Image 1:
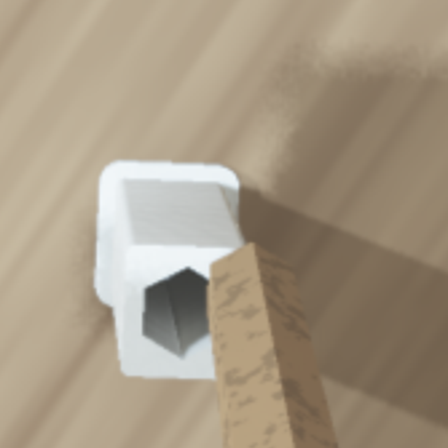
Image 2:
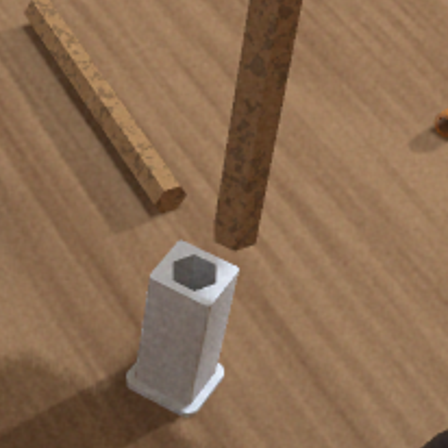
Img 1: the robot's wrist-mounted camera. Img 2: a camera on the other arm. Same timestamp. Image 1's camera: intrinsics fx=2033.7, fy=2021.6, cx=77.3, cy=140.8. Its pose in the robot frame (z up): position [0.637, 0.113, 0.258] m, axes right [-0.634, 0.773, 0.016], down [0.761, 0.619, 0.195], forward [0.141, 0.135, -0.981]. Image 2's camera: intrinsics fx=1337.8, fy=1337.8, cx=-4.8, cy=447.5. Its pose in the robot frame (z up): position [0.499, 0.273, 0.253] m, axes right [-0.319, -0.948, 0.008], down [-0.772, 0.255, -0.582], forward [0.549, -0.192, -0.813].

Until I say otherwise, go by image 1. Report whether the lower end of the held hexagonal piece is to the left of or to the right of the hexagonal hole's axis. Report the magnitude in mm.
Right, 7.4 mm
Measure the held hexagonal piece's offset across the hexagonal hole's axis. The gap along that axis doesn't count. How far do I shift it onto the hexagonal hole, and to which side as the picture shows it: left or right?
7.4 mm to the left
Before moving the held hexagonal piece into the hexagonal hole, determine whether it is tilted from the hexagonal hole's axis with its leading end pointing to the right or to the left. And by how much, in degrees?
Right, 3°
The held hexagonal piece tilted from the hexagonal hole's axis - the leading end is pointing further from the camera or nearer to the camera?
Nearer
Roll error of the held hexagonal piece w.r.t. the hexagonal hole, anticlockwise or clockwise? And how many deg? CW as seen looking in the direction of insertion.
0°
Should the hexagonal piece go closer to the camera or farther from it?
Farther
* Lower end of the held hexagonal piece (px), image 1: (249, 286)
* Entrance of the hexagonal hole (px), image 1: (185, 313)
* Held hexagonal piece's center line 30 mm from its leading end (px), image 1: (268, 391)
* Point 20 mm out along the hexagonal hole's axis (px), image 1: (198, 366)
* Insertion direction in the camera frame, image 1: [-0.02, -0.19, 0.98]
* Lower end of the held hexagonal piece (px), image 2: (234, 235)
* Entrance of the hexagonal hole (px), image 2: (194, 272)
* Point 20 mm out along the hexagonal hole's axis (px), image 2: (206, 206)
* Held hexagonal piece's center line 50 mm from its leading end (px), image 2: (272, 18)
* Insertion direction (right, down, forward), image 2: [-0.01, 0.58, 0.81]
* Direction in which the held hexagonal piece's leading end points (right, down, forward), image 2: [0.01, 0.63, 0.78]
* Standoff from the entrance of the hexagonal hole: 20.6 mm
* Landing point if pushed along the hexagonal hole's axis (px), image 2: (219, 303)
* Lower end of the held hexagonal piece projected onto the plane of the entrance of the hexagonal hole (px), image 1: (231, 237)
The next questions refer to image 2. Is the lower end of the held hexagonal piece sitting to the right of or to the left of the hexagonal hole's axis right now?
Right
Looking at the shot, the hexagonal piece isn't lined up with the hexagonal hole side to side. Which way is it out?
Right
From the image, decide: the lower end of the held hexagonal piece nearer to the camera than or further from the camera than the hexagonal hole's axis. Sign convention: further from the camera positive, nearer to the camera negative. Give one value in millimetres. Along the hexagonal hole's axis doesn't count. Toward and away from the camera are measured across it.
-7.6
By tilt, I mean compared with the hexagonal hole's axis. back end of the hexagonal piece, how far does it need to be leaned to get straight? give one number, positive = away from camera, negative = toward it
-3°
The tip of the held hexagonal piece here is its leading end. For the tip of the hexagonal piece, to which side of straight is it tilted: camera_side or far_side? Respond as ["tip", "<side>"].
["tip", "camera_side"]
